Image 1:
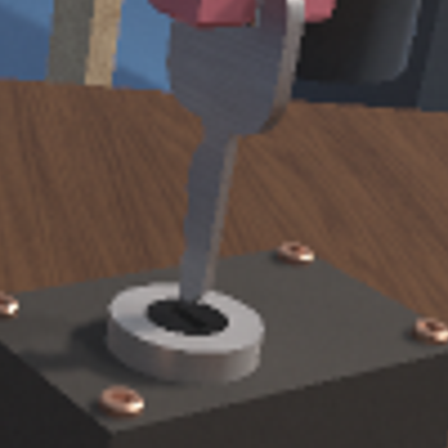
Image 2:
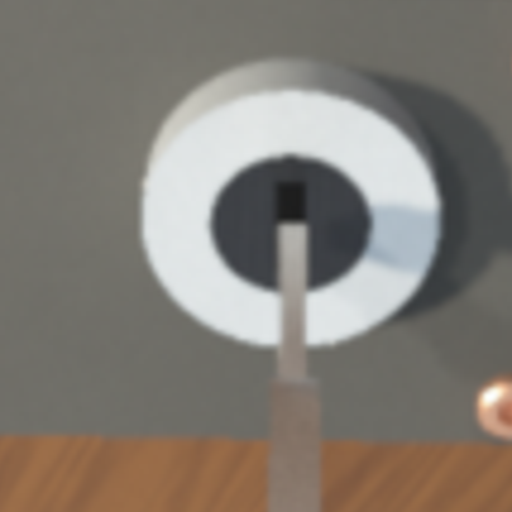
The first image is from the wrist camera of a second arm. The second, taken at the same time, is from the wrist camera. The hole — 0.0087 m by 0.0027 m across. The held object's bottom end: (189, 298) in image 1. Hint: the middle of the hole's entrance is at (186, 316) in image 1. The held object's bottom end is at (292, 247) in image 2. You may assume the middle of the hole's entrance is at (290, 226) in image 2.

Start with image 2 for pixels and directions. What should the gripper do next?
It's lined up and straight, so guide it straight in.
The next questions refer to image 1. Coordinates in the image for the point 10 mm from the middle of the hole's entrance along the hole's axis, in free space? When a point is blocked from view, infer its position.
(196, 261)
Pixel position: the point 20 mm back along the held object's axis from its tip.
(207, 183)
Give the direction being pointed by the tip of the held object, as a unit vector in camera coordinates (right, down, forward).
[-0.10, 0.88, 0.46]
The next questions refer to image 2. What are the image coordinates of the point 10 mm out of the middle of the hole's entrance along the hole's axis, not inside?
(290, 291)
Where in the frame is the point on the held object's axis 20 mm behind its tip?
(291, 392)
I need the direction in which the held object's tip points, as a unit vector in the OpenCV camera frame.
[0.01, -0.64, 0.77]
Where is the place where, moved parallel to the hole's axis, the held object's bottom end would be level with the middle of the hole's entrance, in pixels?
(292, 226)
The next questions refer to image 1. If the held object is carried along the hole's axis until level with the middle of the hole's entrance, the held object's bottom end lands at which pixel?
(186, 317)
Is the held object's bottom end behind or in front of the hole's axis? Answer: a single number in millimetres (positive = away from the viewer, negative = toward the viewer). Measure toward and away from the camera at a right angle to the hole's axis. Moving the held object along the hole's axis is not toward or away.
0
